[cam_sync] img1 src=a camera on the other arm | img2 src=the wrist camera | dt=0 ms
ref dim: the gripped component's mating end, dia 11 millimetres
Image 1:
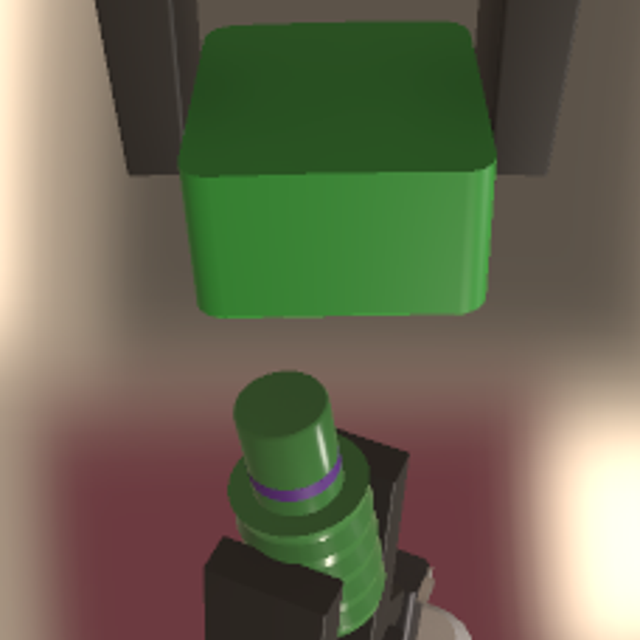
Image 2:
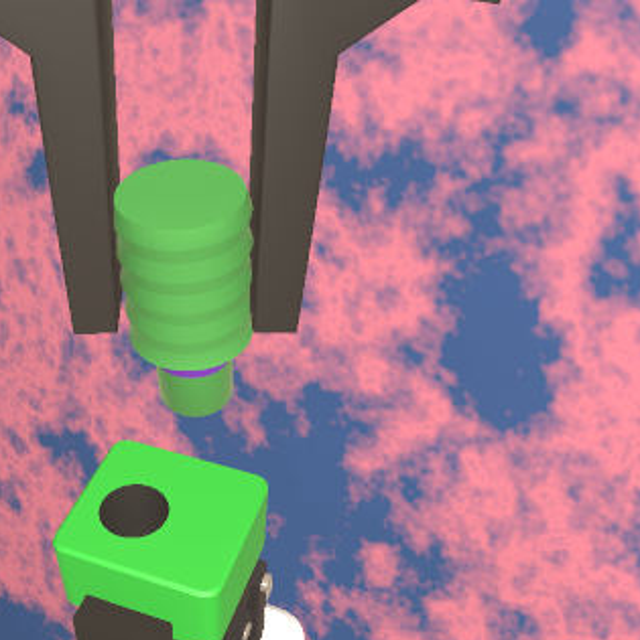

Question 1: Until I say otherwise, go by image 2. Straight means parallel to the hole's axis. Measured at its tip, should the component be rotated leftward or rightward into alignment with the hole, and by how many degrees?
Leftward, 2.4°
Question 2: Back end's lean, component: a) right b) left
b
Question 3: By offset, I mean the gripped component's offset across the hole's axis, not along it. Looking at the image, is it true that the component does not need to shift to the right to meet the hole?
Yes
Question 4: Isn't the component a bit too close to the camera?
No
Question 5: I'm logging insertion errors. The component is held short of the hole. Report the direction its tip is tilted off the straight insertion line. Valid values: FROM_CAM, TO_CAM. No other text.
FROM_CAM
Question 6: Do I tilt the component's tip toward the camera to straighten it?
Yes.
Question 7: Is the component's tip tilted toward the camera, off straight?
No.
